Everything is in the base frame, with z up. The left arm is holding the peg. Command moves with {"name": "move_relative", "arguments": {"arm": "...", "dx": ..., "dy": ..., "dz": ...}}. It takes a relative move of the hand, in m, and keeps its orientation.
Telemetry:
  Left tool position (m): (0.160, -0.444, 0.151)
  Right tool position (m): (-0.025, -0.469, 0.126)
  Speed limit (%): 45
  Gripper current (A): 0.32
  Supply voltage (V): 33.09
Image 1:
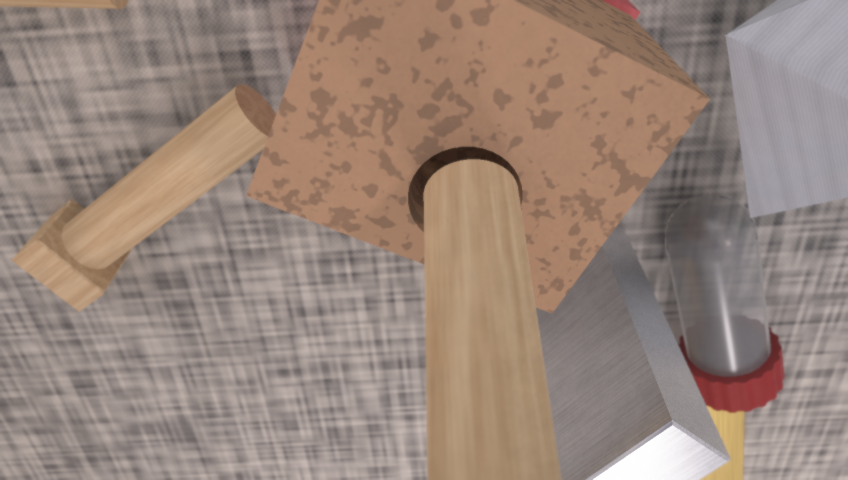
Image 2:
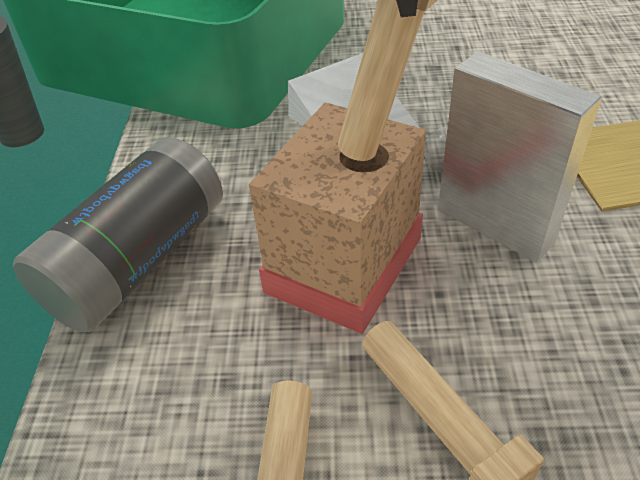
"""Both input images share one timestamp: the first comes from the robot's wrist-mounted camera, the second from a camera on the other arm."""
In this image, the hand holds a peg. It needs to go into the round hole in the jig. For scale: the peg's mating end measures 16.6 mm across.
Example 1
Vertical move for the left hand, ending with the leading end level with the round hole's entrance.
{"name": "move_relative", "arguments": {"arm": "left", "dx": 0.000, "dy": 0.000, "dz": -0.004}}

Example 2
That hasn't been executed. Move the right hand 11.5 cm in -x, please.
{"name": "move_relative", "arguments": {"arm": "right", "dx": -0.115, "dy": 0.000, "dz": 0.000}}
